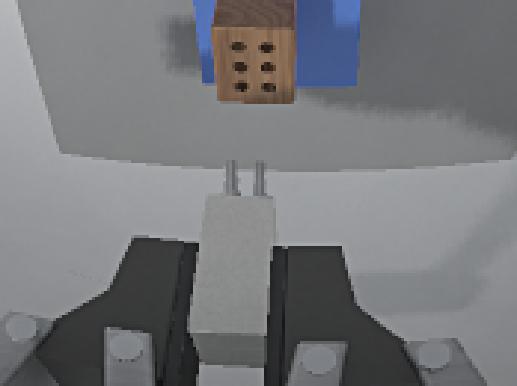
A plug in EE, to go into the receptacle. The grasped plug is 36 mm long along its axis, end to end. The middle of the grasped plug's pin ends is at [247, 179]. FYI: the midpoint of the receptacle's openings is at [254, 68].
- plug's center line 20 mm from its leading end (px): [238, 270]
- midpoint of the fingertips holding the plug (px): [239, 267]
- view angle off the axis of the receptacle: 44 degrees
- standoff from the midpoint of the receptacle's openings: 12 mm
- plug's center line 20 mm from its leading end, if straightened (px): [239, 268]
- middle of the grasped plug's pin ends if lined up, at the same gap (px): [249, 116]
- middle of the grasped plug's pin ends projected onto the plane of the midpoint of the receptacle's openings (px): [251, 132]
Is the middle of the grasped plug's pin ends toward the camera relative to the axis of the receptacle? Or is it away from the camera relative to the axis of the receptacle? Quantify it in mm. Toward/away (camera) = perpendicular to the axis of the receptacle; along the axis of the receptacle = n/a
18 mm away
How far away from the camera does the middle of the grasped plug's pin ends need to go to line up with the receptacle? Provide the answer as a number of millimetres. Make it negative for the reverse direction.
-18
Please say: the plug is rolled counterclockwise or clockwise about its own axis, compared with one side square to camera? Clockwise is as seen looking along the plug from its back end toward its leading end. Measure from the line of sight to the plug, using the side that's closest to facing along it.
counterclockwise
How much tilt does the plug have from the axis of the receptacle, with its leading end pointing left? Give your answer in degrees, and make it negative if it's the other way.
0
